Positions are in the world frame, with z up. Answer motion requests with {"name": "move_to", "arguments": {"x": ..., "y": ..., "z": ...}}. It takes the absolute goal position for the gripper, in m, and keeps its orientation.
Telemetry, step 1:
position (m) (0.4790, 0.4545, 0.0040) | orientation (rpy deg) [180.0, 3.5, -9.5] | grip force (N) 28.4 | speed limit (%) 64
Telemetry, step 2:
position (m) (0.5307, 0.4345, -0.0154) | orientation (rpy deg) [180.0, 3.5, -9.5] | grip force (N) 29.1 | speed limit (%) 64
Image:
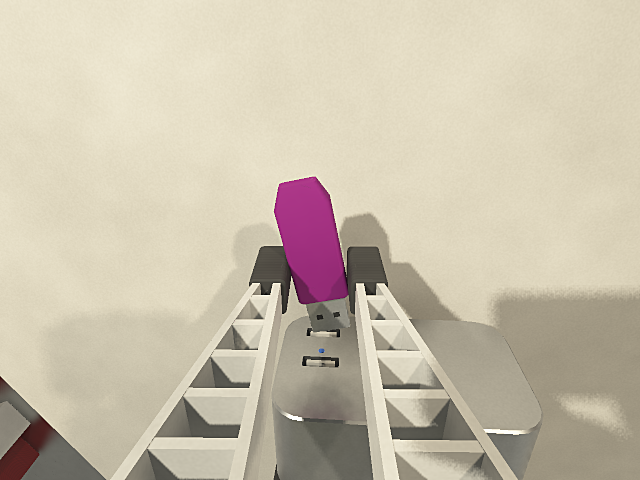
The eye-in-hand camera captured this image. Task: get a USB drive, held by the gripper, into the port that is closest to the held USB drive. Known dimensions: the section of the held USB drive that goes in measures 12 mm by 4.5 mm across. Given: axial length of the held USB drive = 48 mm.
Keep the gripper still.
{"name": "move_to", "arguments": {"x": 0.5307, "y": 0.4345, "z": -0.0154}}
